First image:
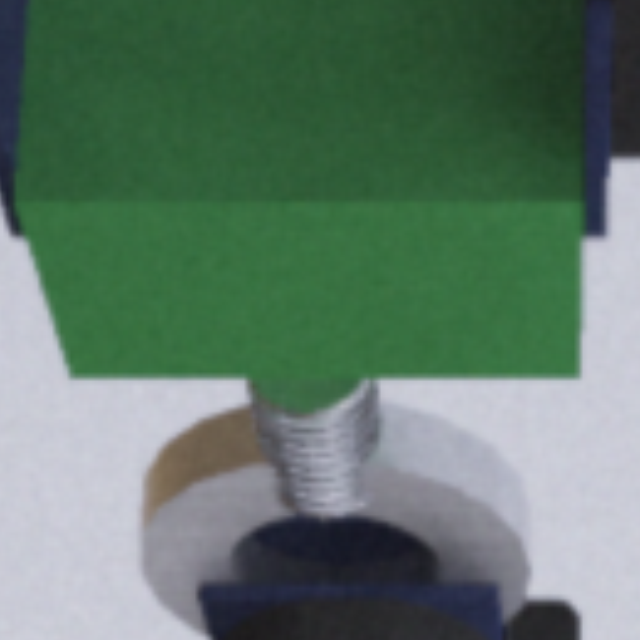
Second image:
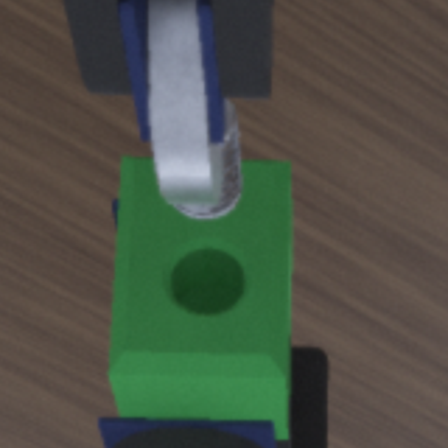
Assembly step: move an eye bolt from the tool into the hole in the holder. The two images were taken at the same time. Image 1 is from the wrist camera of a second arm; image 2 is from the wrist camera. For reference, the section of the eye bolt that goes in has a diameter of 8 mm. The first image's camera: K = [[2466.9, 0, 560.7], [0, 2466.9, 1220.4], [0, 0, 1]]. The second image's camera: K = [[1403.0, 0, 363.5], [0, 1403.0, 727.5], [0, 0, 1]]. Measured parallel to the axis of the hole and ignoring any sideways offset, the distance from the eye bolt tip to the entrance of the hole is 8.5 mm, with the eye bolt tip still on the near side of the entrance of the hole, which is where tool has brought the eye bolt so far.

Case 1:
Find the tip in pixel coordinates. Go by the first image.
(308, 359)

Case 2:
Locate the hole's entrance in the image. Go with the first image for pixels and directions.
(380, 263)

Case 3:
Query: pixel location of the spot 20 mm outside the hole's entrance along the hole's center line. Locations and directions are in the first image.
(403, 468)

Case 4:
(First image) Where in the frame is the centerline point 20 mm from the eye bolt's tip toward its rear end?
(337, 543)

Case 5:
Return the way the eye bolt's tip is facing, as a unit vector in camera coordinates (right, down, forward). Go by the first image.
[0.00, -0.28, -0.96]

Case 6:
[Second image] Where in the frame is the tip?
(204, 189)

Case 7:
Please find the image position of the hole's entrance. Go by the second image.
(207, 276)

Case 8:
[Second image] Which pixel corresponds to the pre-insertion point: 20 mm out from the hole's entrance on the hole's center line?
(192, 156)

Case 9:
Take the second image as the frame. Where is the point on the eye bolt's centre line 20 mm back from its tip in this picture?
(188, 48)

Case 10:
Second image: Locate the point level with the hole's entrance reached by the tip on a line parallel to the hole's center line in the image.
(210, 238)

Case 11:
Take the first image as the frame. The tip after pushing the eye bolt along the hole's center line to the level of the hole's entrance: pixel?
(293, 265)

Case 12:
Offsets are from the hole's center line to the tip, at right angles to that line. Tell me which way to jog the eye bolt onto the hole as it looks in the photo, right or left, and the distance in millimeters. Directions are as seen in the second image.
Left, 0.8 millimeters

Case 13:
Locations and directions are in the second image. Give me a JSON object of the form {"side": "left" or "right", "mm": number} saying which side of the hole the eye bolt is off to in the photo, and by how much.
{"side": "right", "mm": 0.8}

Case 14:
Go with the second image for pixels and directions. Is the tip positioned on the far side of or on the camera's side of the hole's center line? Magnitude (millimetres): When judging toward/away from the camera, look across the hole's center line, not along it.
Far side, 4.8 mm

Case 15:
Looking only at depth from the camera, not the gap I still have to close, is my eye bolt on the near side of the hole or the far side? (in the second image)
It's on the far side.

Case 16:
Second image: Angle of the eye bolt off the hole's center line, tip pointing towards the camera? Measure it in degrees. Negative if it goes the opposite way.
0.0
